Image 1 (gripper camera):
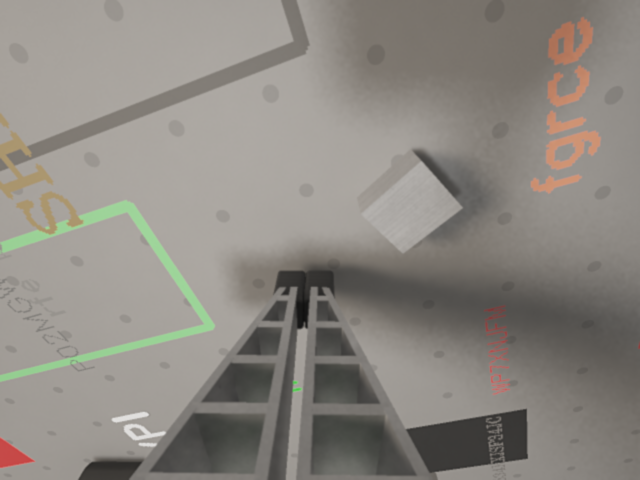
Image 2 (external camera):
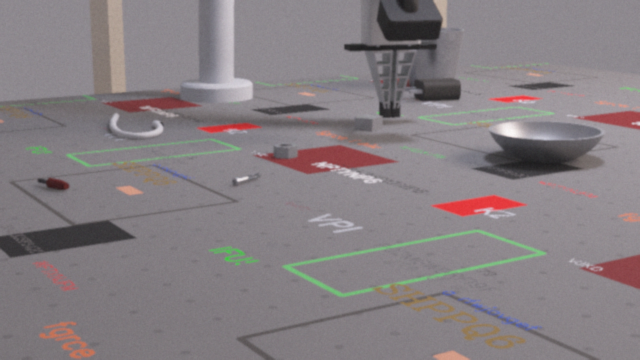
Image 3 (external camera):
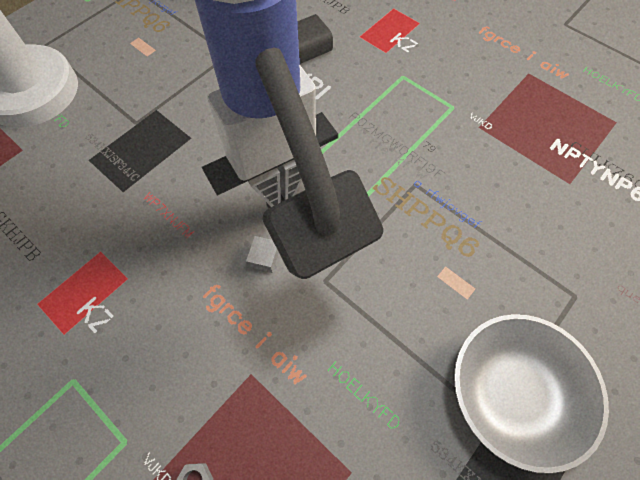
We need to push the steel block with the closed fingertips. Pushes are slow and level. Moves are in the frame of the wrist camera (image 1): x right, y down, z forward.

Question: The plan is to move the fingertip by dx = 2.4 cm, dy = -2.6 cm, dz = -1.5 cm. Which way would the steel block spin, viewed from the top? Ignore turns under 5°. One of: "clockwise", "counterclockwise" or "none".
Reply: clockwise

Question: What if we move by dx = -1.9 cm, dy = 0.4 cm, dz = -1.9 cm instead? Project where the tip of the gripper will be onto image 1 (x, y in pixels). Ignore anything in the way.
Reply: [243, 306]

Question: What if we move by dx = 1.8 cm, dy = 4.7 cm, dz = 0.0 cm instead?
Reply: [354, 409]
